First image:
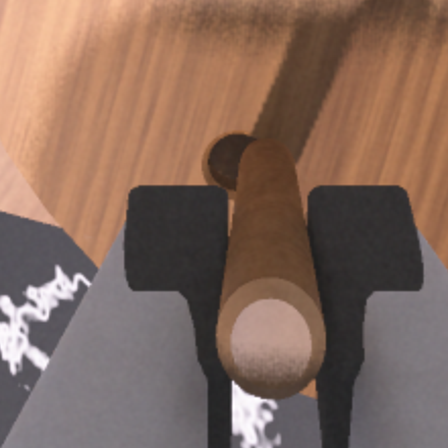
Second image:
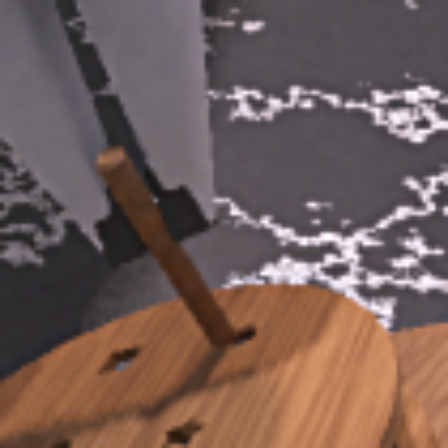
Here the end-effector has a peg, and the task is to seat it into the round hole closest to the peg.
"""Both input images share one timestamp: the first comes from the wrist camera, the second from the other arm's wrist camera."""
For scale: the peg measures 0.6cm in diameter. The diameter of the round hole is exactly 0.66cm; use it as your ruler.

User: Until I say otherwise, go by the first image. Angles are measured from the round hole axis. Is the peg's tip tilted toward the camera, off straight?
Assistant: No.
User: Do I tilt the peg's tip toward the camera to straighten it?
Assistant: Yes.
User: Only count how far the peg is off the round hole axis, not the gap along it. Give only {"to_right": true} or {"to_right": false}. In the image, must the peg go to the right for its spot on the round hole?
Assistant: {"to_right": false}
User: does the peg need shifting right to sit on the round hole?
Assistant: no
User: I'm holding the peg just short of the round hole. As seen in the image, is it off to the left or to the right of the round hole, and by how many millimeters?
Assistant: To the right, 3 mm
